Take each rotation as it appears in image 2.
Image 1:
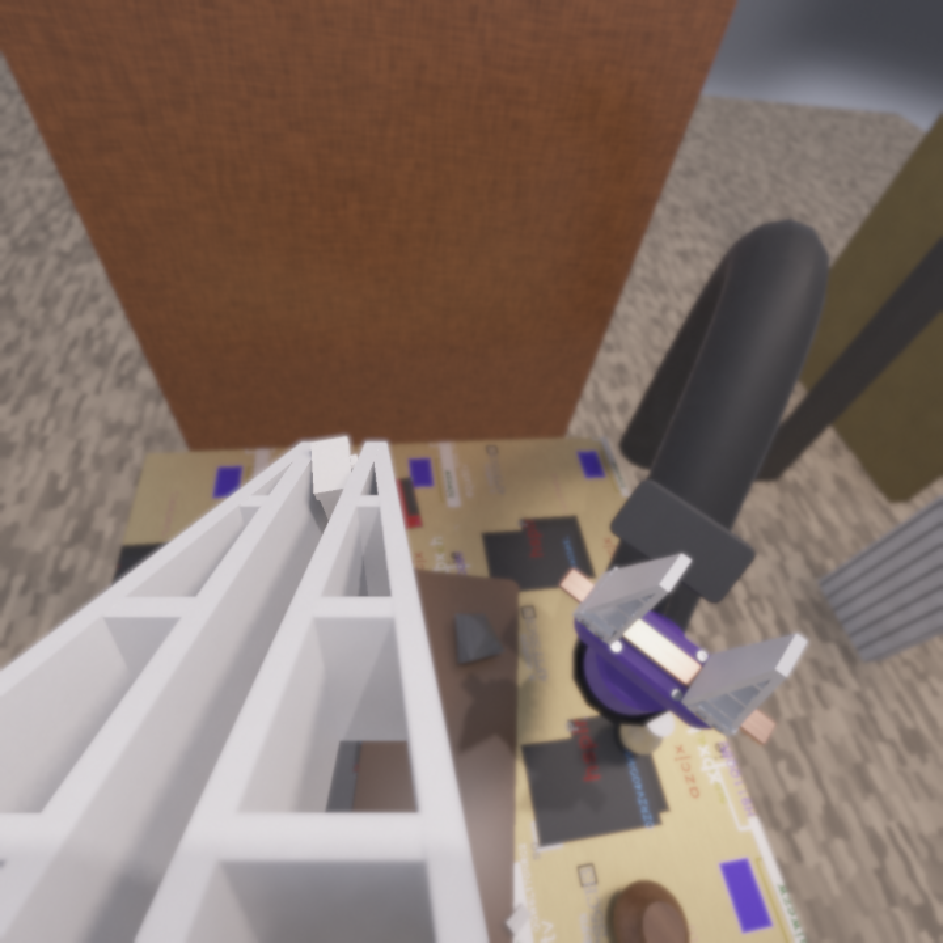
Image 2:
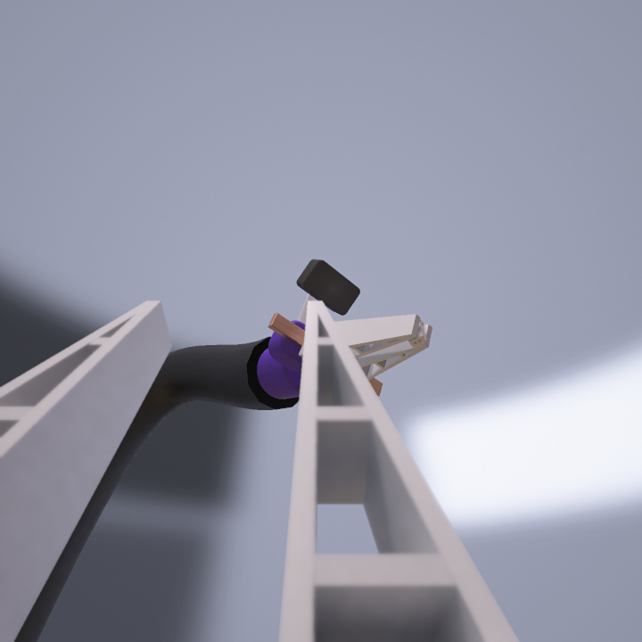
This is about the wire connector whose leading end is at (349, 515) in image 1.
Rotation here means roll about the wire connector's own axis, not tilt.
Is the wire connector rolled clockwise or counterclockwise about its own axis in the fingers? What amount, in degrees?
13° clockwise
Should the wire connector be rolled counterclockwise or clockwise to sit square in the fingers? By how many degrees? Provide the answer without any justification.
13° counterclockwise
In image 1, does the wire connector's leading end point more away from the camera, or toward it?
Away
